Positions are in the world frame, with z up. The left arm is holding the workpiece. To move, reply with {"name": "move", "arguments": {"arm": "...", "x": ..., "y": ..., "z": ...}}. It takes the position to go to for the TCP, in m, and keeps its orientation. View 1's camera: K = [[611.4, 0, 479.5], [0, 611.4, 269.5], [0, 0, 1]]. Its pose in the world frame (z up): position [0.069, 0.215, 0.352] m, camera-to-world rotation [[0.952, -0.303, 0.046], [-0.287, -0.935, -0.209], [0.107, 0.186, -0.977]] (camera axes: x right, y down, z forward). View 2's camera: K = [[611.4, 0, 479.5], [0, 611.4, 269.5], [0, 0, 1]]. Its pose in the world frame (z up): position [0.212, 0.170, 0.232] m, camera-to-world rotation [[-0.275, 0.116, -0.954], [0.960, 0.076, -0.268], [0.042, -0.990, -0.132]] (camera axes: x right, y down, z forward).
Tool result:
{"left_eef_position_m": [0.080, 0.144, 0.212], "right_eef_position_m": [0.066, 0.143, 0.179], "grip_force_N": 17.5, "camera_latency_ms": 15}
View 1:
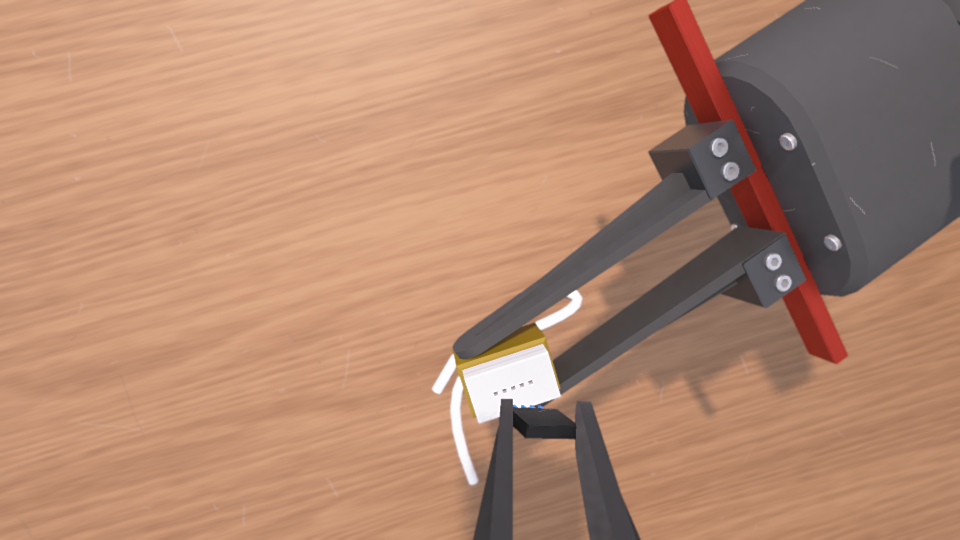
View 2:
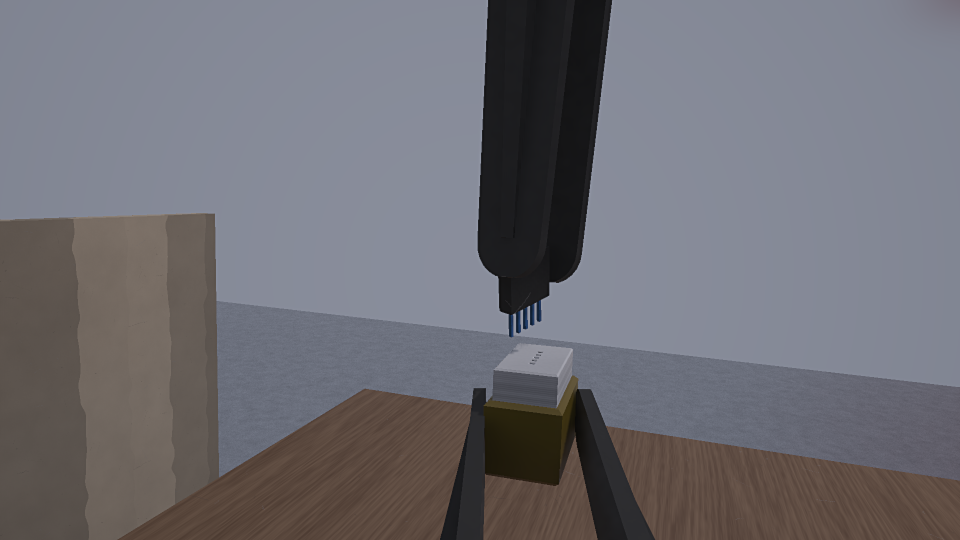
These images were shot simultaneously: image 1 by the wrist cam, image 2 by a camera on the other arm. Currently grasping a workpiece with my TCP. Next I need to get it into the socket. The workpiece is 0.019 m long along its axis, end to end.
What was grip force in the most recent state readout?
17.5 N
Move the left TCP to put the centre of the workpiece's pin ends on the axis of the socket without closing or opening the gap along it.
{"name": "move", "arguments": {"arm": "left", "x": 0.079, "y": 0.147, "z": 0.212}}
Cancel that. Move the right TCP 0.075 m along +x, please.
{"name": "move", "arguments": {"arm": "right", "x": 0.141, "y": 0.143, "z": 0.179}}
